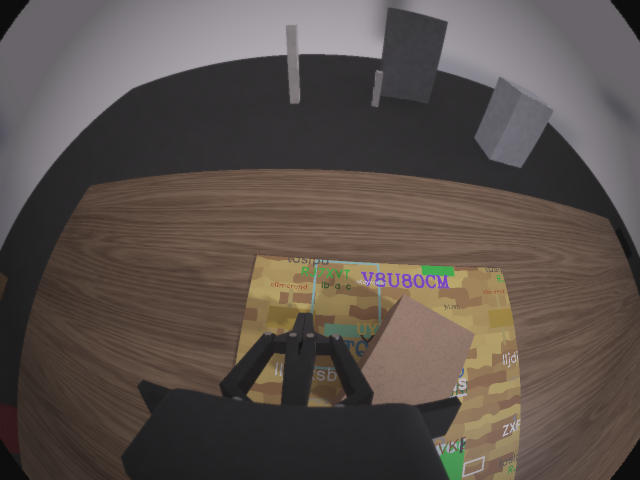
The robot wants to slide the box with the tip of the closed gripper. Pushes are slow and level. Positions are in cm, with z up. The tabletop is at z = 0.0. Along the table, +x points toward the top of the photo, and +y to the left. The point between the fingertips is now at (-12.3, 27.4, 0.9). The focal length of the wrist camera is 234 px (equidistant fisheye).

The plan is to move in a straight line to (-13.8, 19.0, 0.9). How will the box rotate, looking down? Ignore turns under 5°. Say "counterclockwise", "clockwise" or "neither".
clockwise

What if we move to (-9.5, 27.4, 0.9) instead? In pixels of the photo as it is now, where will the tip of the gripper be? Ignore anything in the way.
(306, 284)

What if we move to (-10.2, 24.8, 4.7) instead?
(344, 272)

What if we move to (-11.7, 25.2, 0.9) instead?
(334, 311)
